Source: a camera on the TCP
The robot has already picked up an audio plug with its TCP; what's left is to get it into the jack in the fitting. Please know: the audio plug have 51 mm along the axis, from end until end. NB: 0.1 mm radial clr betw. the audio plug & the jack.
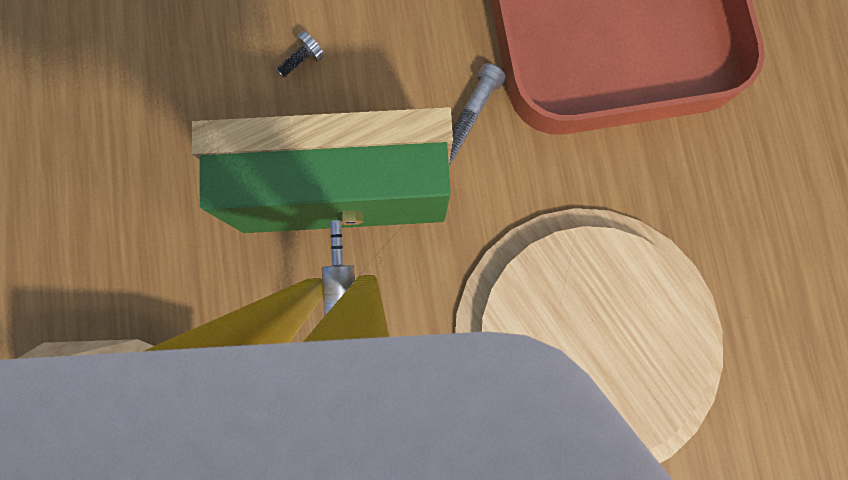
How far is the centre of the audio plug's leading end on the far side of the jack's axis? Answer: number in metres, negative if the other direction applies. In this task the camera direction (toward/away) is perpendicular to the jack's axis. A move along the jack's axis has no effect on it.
-0.0397
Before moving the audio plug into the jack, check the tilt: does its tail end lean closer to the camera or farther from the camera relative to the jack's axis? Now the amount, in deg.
11° farther
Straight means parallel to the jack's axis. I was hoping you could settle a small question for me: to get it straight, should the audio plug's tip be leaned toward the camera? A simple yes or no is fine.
No
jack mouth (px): (350, 222)
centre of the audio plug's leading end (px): (335, 220)
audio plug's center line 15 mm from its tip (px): (338, 269)
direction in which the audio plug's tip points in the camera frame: [-0.05, -1.00, -0.03]
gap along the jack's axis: 0.0069 m
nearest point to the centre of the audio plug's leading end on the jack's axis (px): (351, 240)
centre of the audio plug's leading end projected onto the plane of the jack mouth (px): (334, 198)
